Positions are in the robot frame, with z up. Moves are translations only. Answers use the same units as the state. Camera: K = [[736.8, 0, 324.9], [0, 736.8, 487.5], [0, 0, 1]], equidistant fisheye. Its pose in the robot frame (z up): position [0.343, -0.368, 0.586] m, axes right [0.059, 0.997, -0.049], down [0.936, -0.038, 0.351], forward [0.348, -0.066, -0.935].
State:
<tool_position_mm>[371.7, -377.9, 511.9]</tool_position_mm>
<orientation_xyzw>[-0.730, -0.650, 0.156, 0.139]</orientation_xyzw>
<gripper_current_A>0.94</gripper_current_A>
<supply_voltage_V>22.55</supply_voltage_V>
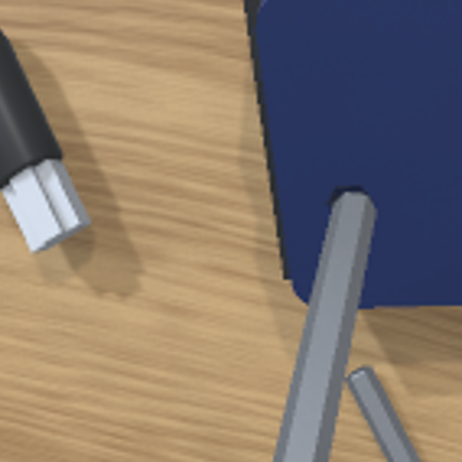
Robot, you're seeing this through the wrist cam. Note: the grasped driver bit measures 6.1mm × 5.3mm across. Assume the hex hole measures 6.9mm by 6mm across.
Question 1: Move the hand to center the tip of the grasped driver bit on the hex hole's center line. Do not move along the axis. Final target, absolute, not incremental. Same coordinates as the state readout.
[375.7, -378.8, 509.3]
